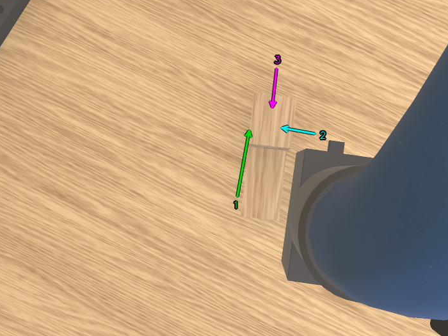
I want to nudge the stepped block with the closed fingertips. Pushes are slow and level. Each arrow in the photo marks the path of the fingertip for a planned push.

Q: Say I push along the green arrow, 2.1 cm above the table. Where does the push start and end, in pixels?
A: From (237, 196) to (249, 131)

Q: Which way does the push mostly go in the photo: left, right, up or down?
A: up

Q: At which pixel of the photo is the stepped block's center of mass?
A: (269, 139)

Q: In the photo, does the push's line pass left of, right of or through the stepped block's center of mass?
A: Left of it

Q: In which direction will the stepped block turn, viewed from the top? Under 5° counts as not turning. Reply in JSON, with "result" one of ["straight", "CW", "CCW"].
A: {"result": "CW"}
